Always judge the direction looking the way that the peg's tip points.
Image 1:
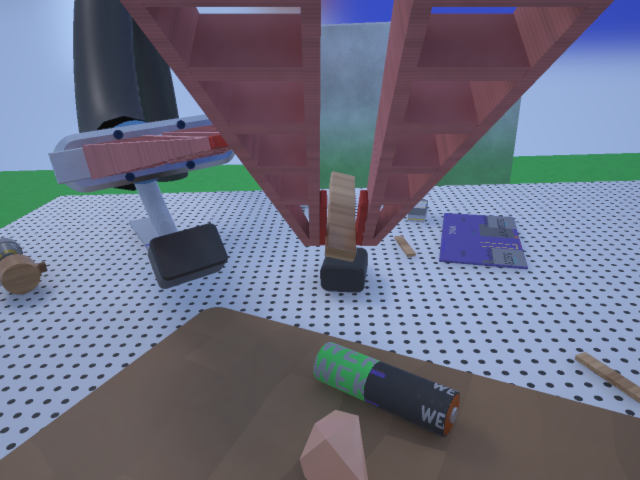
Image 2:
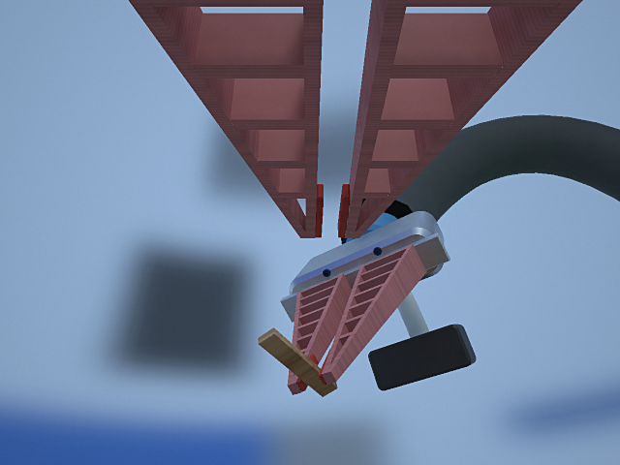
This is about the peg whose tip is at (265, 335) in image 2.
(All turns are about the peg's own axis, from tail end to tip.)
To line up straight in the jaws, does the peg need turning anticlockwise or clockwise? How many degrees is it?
12.3° anticlockwise
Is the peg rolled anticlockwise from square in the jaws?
No
